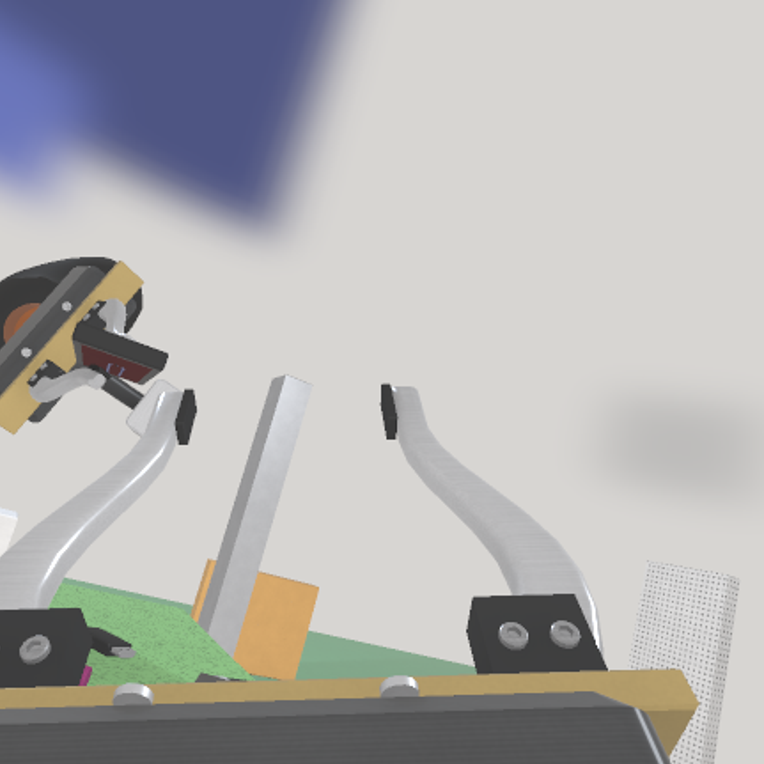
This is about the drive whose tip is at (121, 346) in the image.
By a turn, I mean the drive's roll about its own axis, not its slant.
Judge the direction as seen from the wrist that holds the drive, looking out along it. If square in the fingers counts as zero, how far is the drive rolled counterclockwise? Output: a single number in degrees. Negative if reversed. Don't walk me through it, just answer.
-19
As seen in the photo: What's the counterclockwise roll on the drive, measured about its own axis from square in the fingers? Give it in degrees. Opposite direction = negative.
19
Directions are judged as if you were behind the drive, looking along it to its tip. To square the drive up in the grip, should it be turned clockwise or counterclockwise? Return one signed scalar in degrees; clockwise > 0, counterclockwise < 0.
-19
